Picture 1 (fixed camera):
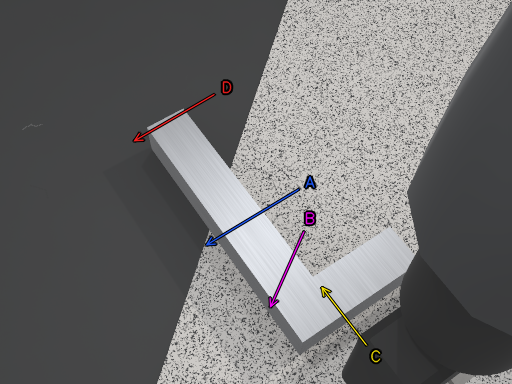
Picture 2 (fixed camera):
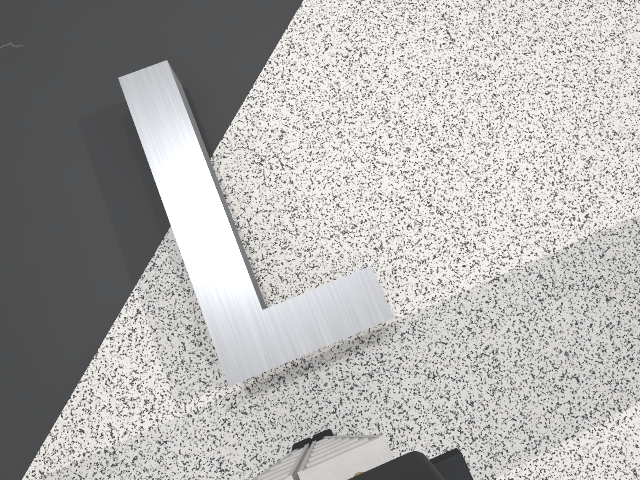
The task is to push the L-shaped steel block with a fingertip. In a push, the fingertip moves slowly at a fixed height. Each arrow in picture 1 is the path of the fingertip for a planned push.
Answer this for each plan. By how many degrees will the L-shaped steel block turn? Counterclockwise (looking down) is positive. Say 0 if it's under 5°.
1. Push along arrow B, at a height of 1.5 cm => -18
